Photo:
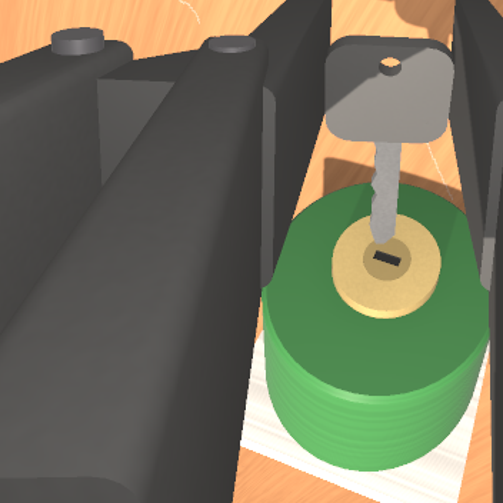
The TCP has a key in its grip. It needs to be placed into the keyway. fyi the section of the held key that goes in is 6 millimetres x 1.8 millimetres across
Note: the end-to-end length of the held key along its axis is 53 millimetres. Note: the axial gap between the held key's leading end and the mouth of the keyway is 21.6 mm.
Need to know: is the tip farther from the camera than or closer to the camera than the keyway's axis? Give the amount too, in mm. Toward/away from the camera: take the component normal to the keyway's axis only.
closer, 10.7 mm

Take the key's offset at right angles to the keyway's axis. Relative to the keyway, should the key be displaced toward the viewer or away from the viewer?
Away from the viewer

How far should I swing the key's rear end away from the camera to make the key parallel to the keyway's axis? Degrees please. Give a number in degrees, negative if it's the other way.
0

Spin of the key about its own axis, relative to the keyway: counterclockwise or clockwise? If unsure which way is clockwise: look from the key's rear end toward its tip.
counterclockwise

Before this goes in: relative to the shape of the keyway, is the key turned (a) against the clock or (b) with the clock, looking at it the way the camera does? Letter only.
a

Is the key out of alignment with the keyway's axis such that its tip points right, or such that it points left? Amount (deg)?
right, 2 deg

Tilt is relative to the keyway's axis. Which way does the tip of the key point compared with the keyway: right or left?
Right
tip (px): [380, 239]
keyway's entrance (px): [387, 258]
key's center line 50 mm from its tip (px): [391, 53]
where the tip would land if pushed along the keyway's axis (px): [373, 298]
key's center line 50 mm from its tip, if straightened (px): [400, 55]
